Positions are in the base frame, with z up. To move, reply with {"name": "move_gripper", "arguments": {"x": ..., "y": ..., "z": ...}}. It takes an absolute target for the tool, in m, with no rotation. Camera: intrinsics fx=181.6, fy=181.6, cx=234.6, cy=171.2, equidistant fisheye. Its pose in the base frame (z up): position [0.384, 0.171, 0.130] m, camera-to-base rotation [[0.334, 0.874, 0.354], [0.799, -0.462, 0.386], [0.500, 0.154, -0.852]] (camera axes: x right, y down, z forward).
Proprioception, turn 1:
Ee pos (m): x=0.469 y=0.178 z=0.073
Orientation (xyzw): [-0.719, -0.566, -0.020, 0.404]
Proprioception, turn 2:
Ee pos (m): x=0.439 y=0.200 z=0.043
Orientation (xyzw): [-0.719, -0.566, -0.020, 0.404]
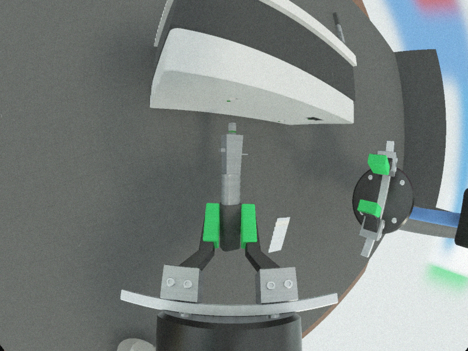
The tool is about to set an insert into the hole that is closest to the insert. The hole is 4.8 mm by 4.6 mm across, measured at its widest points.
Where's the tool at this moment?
x=0.439 y=0.200 z=0.043
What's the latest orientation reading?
[-0.719, -0.566, -0.020, 0.404]
